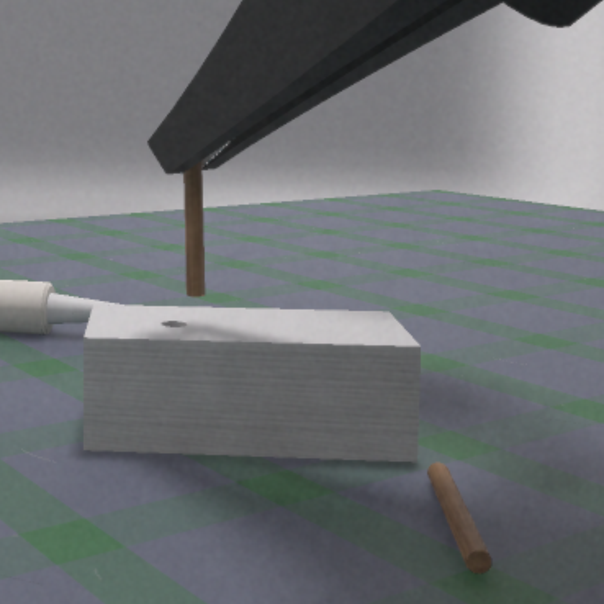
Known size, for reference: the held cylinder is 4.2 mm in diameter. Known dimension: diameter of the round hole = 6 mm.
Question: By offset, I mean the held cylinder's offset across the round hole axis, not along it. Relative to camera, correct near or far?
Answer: Far
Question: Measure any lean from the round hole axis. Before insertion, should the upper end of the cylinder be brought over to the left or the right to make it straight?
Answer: right
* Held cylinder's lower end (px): (195, 295)
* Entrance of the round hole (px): (174, 324)
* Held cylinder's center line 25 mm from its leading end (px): (193, 184)
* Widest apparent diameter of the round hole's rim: 26 px
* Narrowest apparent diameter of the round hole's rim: 6 px
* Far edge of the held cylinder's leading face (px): (195, 294)
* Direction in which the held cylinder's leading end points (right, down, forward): [0.02, 1.00, 0.01]
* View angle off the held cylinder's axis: 82 deg
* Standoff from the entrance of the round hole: 7.3 mm
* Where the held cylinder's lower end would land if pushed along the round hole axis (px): (195, 327)
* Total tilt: 4 deg
